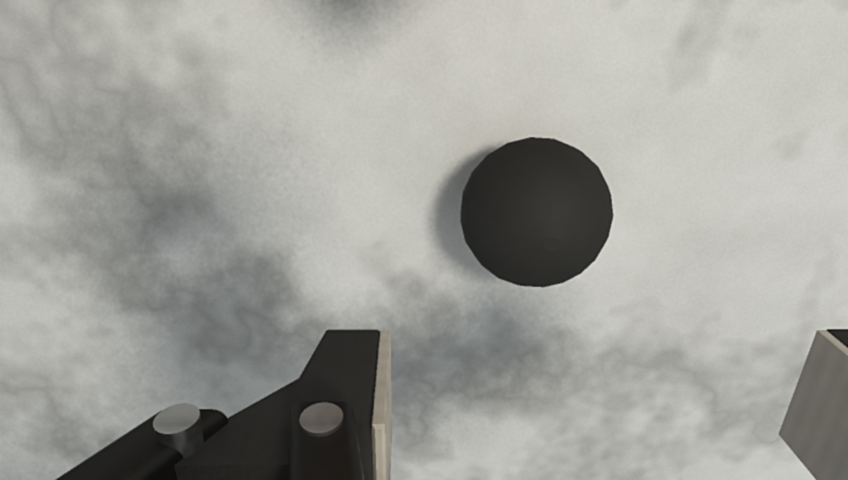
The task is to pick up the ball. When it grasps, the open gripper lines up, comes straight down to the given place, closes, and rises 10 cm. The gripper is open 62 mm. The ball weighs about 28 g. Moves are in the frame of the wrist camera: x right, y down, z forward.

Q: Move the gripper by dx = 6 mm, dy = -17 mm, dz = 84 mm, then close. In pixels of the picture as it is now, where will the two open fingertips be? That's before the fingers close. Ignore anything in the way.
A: (427, 256) and (630, 256)

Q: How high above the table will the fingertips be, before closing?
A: 26 mm

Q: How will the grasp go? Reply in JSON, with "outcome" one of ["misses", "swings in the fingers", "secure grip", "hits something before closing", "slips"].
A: {"outcome": "secure grip"}

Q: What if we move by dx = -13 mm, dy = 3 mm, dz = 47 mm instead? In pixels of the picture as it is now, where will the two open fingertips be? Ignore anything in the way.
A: (346, 344) and (606, 343)

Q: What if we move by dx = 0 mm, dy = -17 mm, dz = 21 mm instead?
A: (398, 268) and (720, 268)

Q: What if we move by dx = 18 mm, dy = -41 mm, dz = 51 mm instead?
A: (476, 160) and (727, 161)
